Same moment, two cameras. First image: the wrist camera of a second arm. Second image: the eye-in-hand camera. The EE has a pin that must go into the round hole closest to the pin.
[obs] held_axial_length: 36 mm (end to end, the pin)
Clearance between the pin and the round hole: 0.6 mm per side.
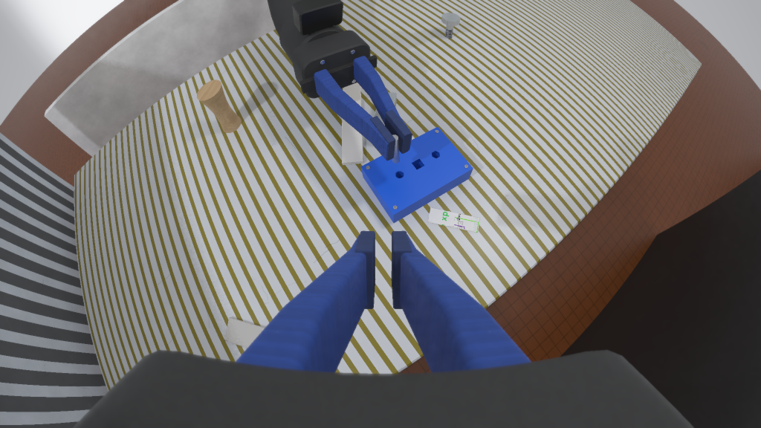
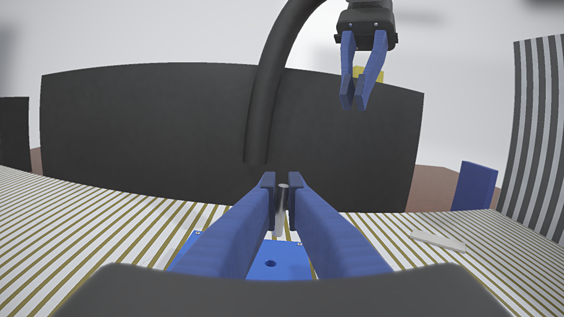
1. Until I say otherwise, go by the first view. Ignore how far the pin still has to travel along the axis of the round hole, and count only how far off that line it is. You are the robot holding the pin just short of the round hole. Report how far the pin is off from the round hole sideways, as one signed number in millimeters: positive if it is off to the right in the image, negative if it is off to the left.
-3.3 mm
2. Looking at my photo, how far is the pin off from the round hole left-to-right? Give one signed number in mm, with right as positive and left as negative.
-3.3 mm
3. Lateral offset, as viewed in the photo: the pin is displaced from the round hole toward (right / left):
Left
